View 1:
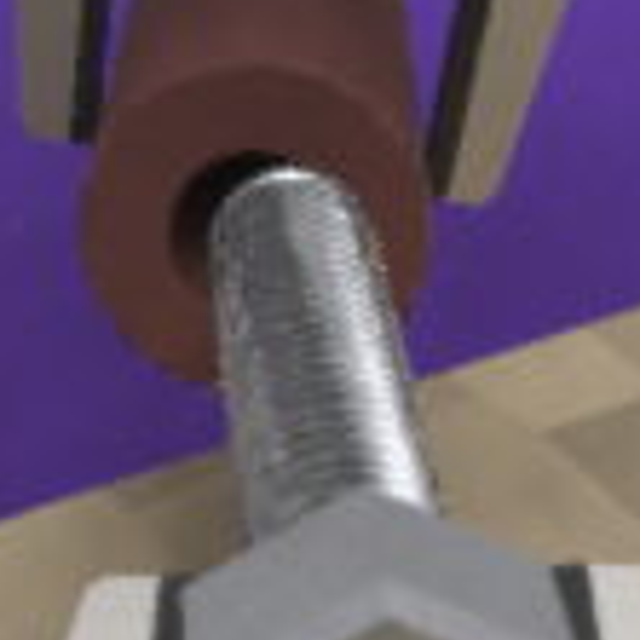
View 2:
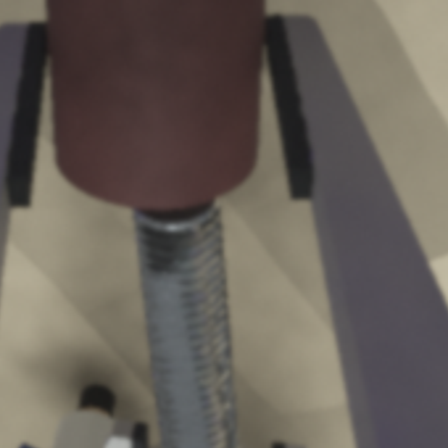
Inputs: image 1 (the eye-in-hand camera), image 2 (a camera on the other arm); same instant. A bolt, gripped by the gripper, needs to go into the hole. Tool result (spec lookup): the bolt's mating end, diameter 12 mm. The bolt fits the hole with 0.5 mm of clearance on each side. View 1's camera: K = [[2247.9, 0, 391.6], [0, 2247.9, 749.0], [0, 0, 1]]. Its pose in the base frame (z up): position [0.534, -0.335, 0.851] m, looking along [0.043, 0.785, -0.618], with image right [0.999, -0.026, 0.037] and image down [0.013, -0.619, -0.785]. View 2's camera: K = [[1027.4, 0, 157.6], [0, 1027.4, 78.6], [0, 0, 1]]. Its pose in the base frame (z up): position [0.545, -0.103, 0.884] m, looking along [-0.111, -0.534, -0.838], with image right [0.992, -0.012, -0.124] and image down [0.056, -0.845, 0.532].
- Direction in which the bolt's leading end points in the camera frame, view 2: [-0.09, -0.87, -0.49]
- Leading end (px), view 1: (291, 245)
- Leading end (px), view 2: (175, 197)
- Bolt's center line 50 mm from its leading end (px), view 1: (361, 623)
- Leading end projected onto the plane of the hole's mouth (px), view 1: (292, 217)
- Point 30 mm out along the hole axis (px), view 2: (156, 332)
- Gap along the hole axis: 5.6 mm

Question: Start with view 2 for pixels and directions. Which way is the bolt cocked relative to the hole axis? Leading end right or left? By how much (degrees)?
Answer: Left, 5 degrees

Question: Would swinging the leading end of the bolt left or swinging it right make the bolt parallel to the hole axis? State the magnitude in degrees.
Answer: Right, 5 degrees
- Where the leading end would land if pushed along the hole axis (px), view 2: (175, 160)
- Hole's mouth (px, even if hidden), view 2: (156, 152)
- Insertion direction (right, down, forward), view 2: [0.00, -0.88, -0.47]

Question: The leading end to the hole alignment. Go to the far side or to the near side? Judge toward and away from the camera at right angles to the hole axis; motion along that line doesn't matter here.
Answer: Far side

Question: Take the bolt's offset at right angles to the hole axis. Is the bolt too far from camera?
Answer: No
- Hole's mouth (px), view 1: (255, 236)
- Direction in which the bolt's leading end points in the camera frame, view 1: [-0.11, -0.59, 0.80]
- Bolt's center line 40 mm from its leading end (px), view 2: (197, 415)
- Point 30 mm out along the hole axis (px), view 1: (245, 411)

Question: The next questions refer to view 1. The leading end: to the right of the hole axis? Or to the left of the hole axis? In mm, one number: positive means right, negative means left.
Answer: 2.6
